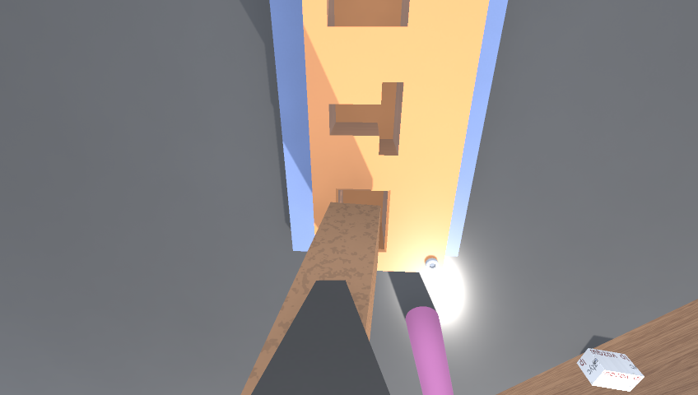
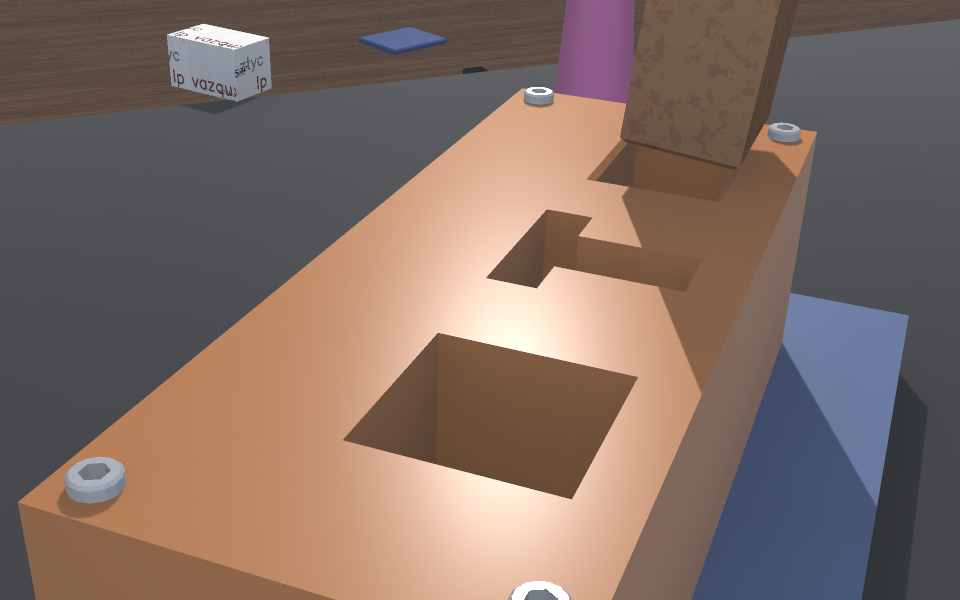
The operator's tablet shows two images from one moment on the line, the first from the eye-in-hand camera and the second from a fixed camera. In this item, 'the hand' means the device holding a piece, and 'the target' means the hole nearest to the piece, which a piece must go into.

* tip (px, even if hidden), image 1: (355, 233)
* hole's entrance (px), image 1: (362, 222)
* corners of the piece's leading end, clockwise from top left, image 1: (333, 203), (378, 206), (375, 260), (334, 256)
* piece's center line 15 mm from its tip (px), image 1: (350, 253)
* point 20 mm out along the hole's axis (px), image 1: (361, 248)
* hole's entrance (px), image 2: (674, 159)
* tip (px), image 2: (696, 131)
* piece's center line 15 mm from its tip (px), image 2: (715, 49)
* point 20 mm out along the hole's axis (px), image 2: (686, 49)
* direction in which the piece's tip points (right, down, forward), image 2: [-0.12, 0.86, 0.49]
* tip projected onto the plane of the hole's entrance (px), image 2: (693, 157)
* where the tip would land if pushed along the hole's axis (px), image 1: (355, 227)
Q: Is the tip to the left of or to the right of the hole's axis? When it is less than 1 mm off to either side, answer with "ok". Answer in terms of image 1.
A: left
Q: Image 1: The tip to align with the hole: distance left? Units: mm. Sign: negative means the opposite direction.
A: -3
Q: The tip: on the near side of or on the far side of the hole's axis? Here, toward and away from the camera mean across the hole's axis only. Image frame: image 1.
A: far side
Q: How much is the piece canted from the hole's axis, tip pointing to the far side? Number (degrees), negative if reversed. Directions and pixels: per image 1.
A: -0.4
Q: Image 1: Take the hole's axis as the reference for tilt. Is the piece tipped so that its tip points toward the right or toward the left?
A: Its tip points toward the right.
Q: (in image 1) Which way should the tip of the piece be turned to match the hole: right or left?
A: Left
